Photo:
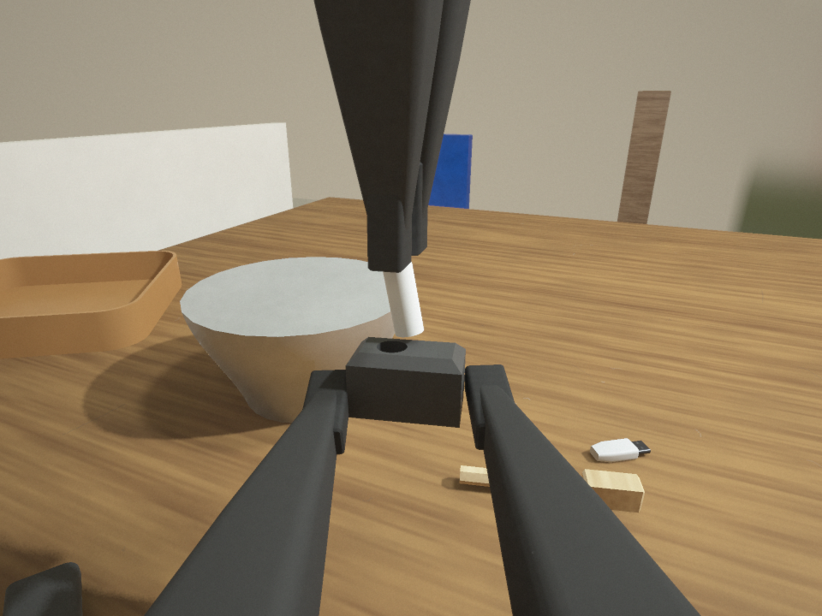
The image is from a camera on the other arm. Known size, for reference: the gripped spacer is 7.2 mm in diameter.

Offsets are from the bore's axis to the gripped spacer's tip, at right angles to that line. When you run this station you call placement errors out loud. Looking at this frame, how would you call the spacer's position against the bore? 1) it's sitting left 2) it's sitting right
2
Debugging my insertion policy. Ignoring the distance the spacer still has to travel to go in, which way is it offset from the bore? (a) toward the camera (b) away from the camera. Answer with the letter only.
b
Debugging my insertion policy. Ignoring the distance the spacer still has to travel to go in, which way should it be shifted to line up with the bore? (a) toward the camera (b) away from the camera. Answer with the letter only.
a
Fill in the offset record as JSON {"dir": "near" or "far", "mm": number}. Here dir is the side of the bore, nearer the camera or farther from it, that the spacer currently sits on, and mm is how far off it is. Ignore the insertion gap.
{"dir": "far", "mm": 4.7}
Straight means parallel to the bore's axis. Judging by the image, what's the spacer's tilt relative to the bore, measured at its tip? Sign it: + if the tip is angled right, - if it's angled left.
10.5°
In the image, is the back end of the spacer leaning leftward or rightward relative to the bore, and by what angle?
Leftward, 10.5°
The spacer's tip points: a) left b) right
b
